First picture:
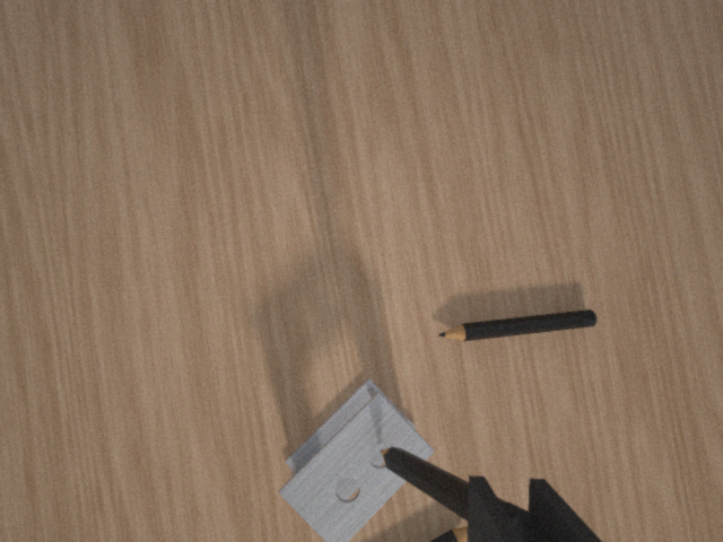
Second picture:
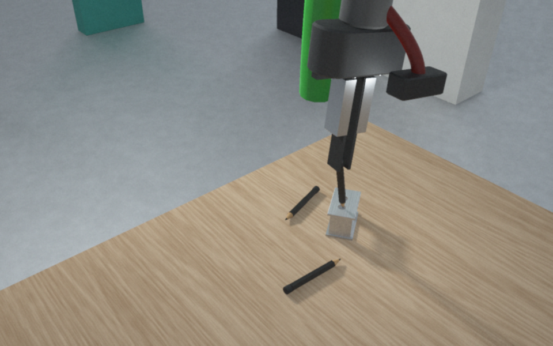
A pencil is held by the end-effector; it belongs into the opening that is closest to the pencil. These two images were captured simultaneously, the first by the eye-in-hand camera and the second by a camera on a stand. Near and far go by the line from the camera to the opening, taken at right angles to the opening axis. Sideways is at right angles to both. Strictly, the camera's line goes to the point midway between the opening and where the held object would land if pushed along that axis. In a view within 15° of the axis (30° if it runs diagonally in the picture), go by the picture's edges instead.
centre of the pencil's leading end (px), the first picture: [381, 450]
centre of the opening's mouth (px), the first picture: [380, 456]
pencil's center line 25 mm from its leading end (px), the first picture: [407, 465]
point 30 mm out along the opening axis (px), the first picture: [393, 485]
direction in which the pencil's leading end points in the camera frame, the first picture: [-0.34, 0.16, 0.93]
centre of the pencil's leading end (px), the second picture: [343, 207]
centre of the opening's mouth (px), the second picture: [341, 207]
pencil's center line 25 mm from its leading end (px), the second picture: [342, 195]
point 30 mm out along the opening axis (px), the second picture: [343, 188]
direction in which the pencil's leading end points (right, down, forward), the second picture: [0.14, 0.68, 0.72]
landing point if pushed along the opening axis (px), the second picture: [342, 208]
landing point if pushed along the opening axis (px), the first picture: [381, 449]
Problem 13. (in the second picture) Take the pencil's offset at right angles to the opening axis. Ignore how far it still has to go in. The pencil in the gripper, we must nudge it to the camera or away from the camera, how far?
Away from the camera, 2.1 mm.
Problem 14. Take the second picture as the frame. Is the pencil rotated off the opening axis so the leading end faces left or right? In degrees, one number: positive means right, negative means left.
+7
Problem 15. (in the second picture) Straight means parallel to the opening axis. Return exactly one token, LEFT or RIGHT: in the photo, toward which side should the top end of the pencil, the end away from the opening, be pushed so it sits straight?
RIGHT
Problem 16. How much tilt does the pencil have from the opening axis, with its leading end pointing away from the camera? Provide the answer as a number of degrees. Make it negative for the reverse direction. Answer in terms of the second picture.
+13
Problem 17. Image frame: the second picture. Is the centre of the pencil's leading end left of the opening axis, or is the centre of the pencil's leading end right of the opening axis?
right
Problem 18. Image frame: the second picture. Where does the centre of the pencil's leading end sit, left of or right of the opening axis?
right
